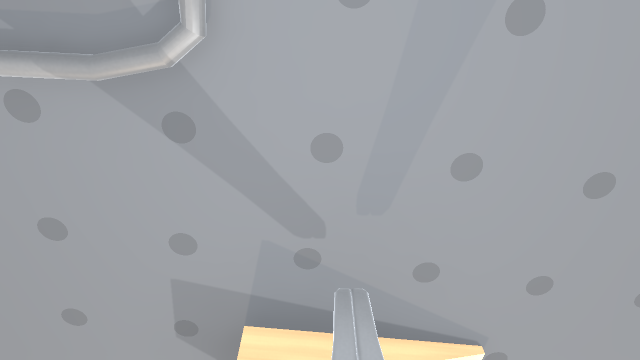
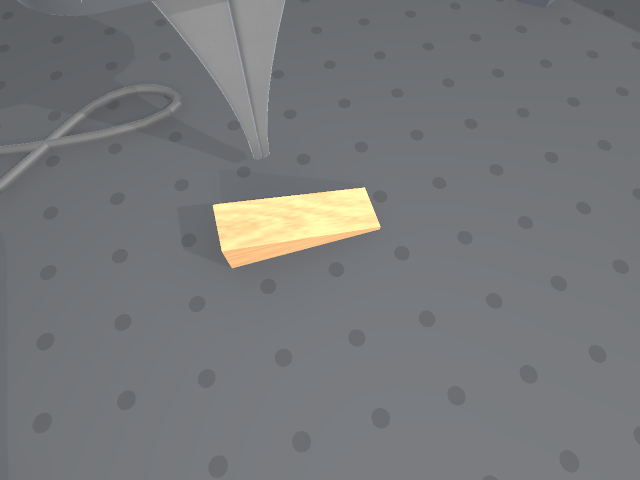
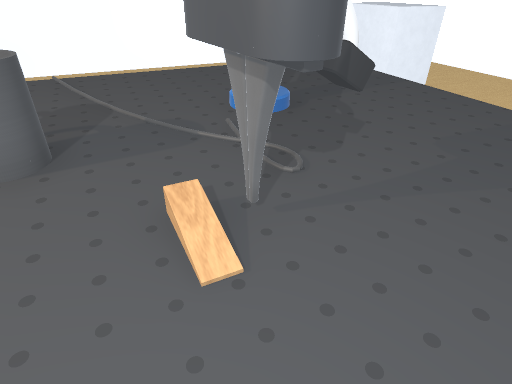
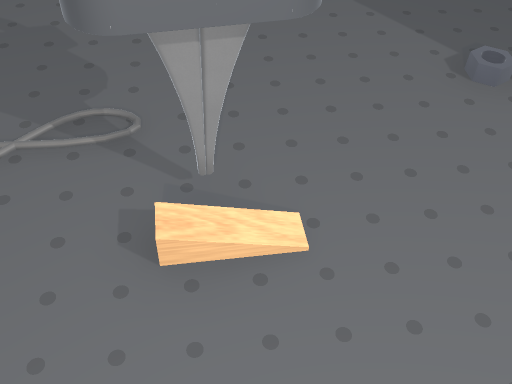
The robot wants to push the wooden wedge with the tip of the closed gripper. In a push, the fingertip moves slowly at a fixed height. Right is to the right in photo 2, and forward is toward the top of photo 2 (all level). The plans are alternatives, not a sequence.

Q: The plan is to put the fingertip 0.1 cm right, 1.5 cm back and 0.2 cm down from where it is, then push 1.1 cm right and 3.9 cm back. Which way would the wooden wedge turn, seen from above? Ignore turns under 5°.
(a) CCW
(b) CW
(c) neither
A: a

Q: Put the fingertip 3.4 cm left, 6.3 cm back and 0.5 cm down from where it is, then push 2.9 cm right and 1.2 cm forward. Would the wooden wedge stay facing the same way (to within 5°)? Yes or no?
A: Yes

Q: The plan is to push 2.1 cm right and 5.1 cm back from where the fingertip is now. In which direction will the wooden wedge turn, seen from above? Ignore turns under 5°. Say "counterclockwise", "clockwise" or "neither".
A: clockwise

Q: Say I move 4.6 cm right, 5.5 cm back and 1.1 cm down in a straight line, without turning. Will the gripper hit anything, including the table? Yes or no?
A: Yes

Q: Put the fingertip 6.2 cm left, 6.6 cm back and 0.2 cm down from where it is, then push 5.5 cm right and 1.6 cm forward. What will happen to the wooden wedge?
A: It slides along with almost no turn.

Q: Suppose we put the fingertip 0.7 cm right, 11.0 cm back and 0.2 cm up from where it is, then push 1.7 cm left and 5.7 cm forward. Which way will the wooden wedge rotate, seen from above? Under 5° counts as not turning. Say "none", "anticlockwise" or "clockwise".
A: clockwise

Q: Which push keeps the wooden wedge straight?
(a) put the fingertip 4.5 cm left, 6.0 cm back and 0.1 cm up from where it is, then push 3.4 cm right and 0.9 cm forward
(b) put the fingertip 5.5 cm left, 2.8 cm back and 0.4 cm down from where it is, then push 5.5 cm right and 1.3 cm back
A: (a)

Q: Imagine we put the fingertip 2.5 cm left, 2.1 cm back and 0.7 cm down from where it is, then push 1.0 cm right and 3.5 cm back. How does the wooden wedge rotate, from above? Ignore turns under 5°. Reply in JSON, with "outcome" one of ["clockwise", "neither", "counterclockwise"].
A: {"outcome": "counterclockwise"}

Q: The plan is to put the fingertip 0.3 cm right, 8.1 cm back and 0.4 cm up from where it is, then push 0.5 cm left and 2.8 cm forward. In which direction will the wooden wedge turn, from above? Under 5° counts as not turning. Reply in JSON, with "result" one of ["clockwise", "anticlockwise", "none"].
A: {"result": "clockwise"}

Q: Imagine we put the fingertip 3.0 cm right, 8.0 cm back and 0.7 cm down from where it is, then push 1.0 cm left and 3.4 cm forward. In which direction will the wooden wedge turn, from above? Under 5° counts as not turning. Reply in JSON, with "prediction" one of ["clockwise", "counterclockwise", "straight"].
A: {"prediction": "counterclockwise"}
